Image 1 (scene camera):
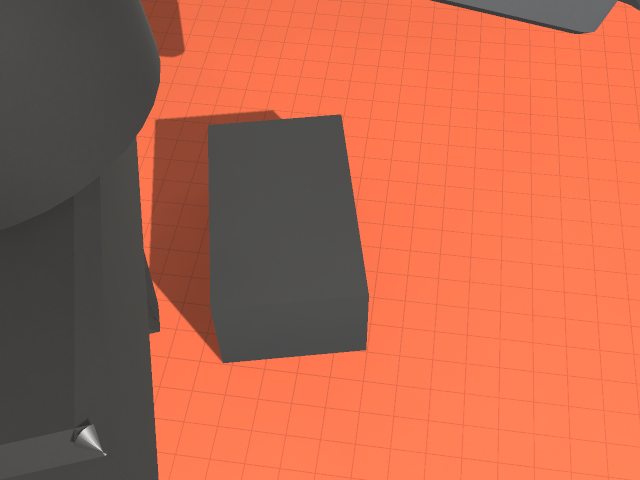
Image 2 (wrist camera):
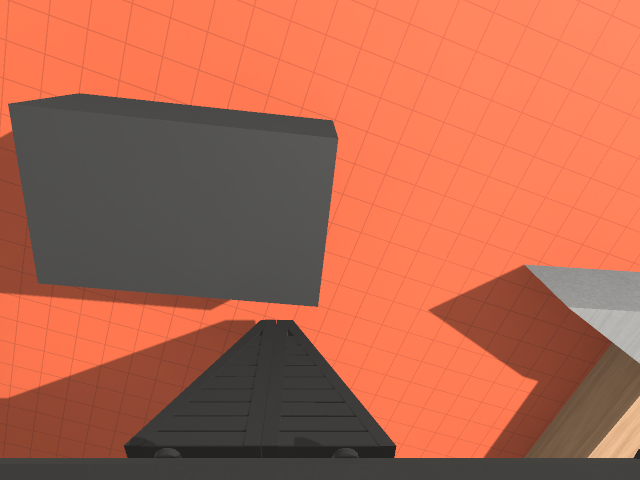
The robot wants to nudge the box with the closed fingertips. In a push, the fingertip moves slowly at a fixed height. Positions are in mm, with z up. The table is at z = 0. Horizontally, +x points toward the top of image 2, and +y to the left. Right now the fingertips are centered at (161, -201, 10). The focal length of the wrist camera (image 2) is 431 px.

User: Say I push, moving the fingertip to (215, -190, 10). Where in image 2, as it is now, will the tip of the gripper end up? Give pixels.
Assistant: (224, 166)

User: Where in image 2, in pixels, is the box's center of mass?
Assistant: (194, 196)

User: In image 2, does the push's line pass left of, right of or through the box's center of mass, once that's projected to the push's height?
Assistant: Right of it

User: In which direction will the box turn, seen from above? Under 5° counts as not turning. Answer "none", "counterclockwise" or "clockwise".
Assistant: counterclockwise

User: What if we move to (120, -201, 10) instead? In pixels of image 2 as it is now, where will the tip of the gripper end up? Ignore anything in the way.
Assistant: (282, 442)
